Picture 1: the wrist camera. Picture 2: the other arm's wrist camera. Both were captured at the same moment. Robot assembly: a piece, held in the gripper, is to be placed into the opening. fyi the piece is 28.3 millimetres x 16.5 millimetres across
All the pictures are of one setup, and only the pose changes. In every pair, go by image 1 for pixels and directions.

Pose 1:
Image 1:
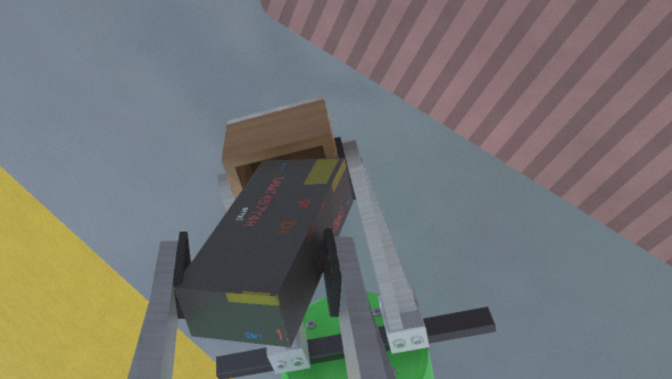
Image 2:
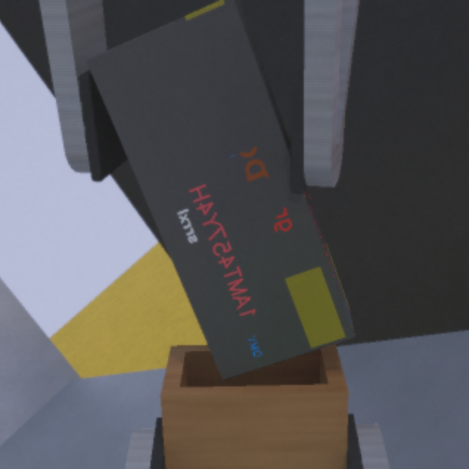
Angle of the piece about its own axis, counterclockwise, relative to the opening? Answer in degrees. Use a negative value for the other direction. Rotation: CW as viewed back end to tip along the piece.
-3
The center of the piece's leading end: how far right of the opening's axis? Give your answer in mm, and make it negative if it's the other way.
7.3
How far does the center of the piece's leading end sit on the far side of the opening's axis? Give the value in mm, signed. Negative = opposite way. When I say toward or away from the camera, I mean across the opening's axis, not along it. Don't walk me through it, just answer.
-1.7
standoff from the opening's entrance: 4.9 mm

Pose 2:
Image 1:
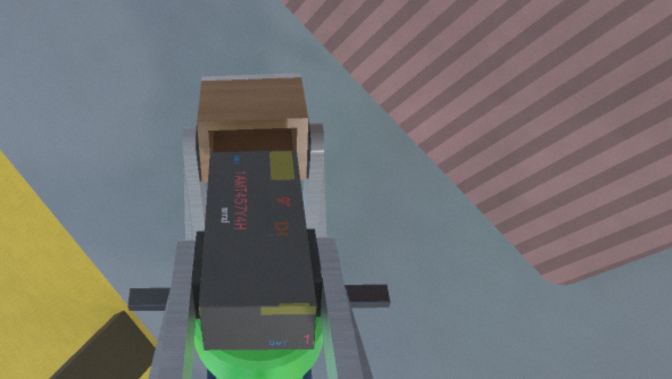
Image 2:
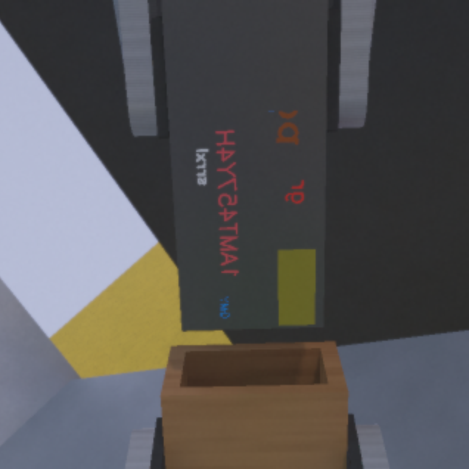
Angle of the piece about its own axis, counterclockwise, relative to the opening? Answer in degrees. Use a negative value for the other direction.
0
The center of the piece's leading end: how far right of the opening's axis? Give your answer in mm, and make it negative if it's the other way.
0.0
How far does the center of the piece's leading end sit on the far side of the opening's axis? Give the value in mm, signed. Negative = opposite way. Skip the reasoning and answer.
0.0
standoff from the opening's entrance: 11.8 mm
